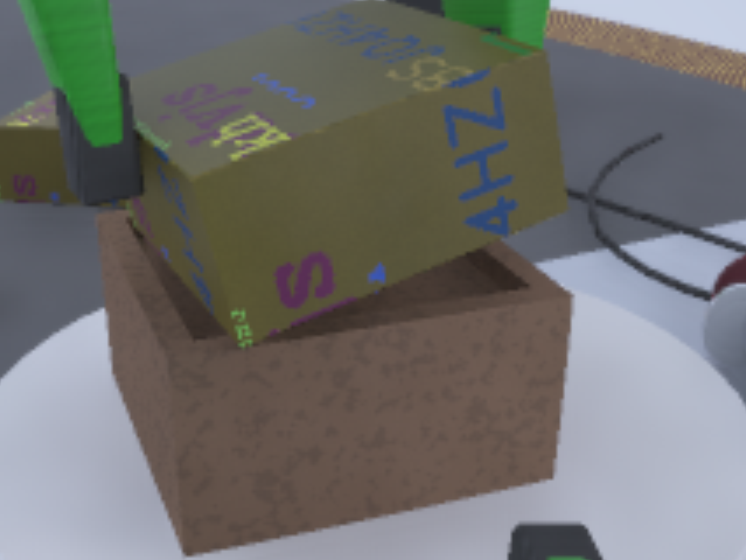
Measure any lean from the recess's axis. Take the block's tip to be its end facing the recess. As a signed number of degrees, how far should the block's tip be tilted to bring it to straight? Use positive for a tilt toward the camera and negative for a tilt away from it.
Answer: +5.0°
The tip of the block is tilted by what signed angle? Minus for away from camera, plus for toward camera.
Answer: -5.0°
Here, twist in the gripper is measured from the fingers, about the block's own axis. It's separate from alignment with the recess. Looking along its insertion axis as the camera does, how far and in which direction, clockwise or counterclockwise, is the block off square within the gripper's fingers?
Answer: It's 4.8° counterclockwise off square in the fingers.
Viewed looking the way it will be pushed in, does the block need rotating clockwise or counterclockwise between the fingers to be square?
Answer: clockwise
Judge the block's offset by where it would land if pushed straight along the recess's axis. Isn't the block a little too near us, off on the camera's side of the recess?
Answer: Yes
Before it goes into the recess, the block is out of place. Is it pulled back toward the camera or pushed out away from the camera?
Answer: Pulled back
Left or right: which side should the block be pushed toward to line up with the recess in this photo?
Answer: left
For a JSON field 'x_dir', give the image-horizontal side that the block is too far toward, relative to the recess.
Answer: right
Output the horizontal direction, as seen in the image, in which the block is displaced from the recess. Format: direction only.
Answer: right
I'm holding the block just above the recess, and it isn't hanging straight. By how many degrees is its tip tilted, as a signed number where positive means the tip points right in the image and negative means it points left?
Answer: 11.6°
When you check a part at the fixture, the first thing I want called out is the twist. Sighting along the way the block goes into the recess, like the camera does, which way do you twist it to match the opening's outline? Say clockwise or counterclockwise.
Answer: clockwise
